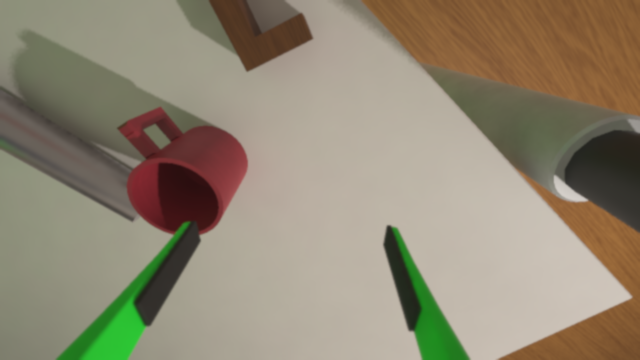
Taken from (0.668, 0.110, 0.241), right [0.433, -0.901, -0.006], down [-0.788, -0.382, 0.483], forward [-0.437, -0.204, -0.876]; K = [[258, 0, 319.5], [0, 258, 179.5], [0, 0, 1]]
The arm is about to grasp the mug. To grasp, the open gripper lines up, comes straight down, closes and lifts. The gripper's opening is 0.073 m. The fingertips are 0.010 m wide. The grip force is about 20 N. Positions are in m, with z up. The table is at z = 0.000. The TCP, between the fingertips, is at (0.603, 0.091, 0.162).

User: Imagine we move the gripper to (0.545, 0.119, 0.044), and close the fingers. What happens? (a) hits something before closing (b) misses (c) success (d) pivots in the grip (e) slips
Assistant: c
